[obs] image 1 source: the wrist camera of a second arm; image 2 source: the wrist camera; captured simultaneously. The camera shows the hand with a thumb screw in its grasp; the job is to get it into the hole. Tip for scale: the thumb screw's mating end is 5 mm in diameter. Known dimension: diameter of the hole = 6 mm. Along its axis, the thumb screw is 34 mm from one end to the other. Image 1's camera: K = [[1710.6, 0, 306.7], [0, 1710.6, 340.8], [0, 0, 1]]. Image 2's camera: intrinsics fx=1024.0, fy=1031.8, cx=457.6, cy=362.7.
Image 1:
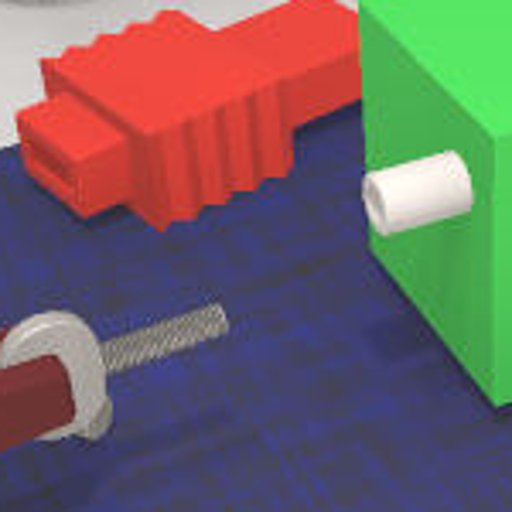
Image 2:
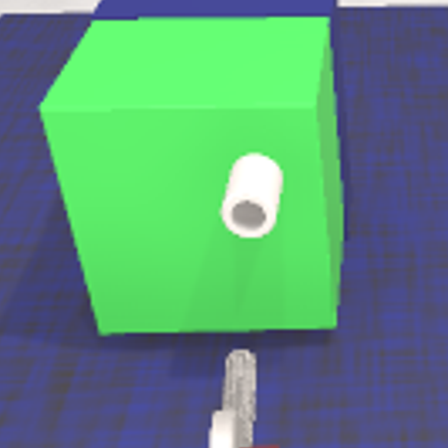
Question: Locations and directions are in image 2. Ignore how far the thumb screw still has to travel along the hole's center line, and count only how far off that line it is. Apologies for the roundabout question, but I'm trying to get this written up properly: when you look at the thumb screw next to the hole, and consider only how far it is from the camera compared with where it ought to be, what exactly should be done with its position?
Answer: Move it closer to the camera
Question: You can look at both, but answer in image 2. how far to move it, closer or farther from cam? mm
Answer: closer, 11.2 mm
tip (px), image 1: (221, 318)
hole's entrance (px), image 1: (374, 205)
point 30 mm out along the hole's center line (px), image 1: (184, 260)
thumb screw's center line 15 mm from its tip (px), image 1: (127, 351)
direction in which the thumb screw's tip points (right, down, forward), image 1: [0.89, -0.32, 0.31]
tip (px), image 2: (241, 361)
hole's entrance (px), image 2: (248, 216)
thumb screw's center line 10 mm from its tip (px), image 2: (238, 401)
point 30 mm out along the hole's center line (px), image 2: (225, 317)
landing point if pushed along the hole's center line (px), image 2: (258, 272)
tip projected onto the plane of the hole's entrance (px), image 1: (379, 271)
